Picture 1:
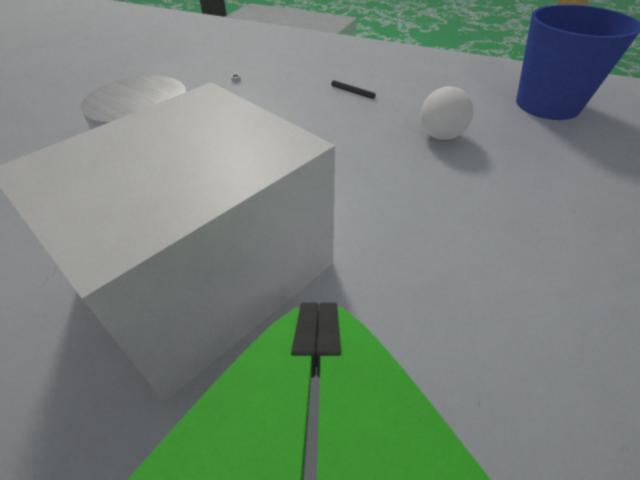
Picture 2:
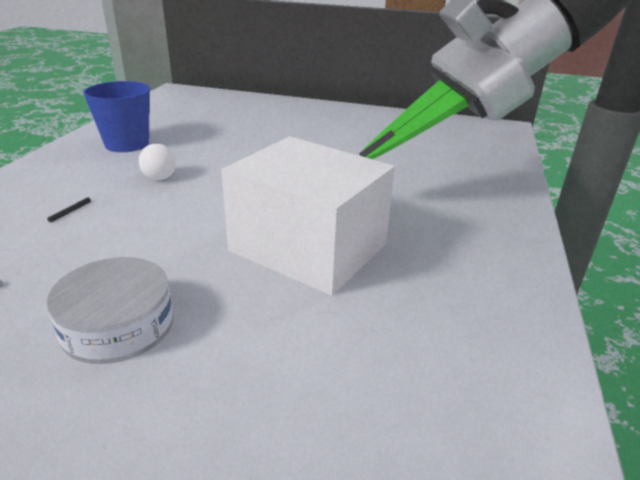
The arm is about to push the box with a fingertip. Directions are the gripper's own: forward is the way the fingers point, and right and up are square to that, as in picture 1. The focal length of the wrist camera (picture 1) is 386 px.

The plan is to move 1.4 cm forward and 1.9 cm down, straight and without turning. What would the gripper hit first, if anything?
Nothing

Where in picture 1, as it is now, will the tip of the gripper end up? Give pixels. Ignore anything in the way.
[319, 343]
